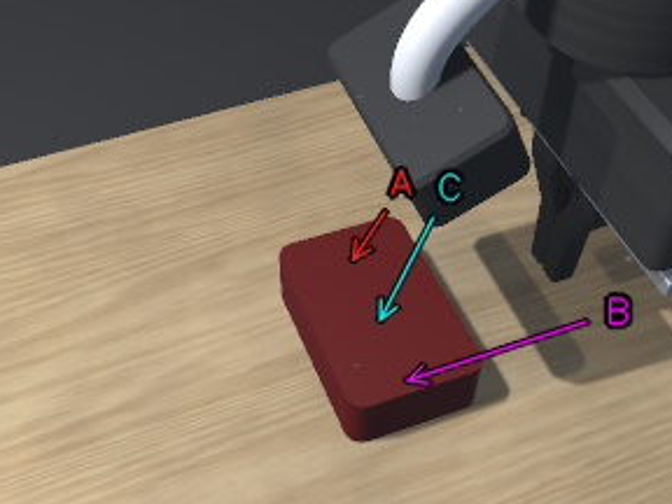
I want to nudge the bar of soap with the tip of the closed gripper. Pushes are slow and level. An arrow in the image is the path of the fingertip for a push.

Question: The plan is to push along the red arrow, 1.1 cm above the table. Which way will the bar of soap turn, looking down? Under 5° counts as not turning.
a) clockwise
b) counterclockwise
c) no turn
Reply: b

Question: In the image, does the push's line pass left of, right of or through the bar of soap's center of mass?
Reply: Left of it

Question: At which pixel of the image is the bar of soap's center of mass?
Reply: (375, 324)

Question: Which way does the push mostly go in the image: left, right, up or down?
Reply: down
